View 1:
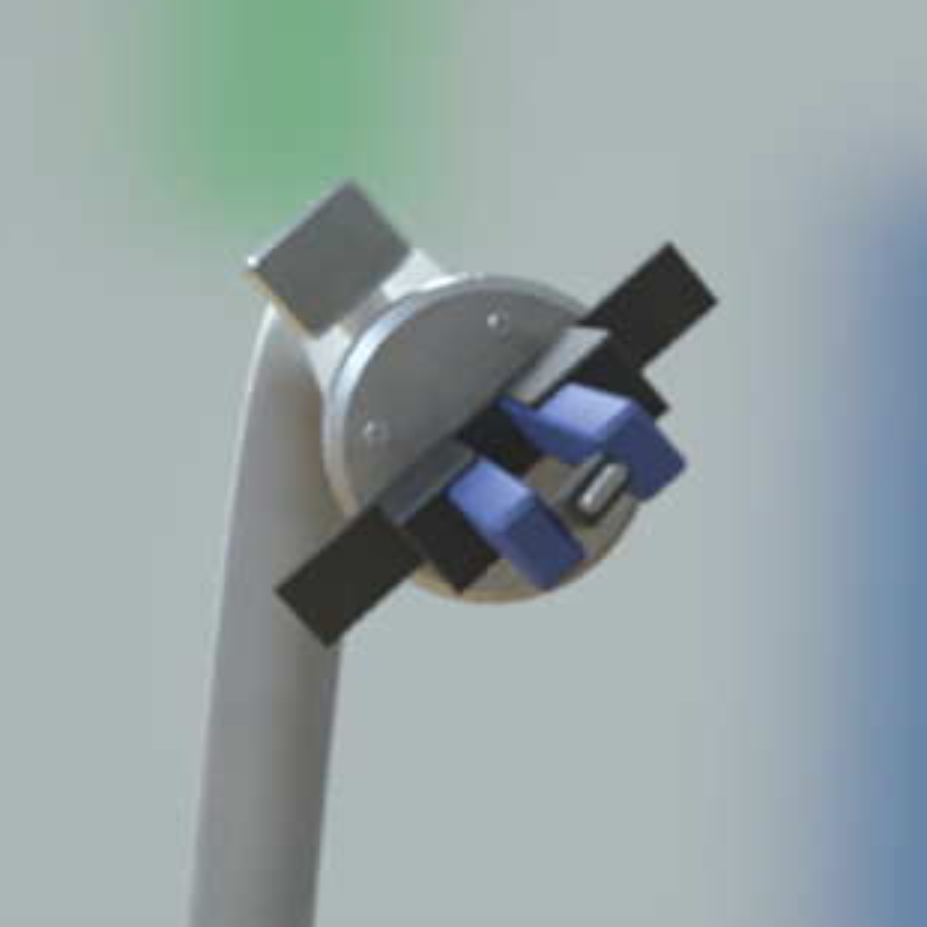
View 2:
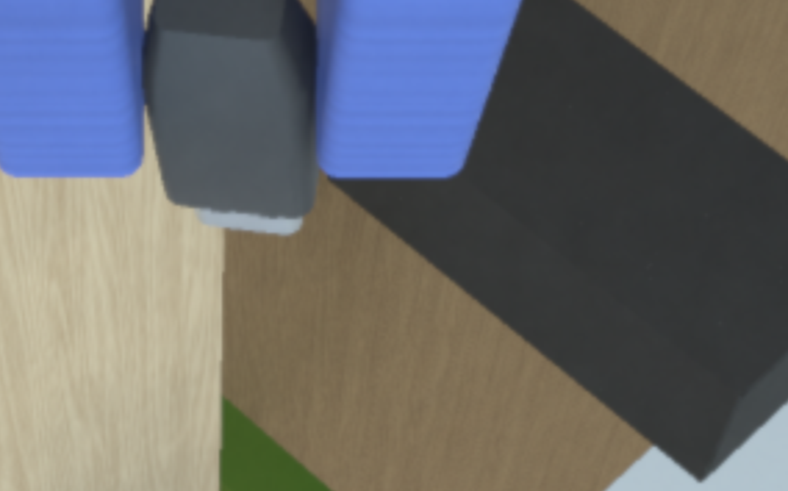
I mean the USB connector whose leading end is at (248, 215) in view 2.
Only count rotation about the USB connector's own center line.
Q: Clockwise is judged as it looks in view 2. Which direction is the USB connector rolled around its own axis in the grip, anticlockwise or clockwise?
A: Clockwise
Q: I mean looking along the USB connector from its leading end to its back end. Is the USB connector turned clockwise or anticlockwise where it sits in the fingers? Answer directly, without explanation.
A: Anticlockwise
